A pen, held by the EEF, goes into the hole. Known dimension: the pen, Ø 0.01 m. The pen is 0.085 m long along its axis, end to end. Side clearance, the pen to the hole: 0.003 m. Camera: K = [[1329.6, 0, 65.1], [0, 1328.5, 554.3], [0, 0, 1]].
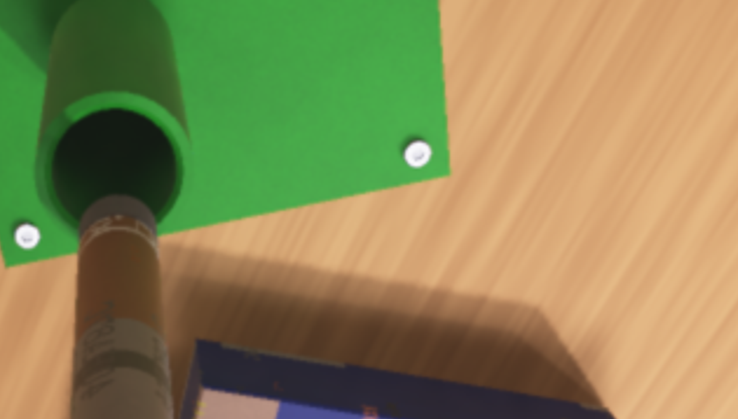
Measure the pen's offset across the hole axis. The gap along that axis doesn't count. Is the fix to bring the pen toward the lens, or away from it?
Toward the lens, 7 mm.

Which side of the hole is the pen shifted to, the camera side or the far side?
The far side, 7 mm.

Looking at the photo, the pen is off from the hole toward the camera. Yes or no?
No
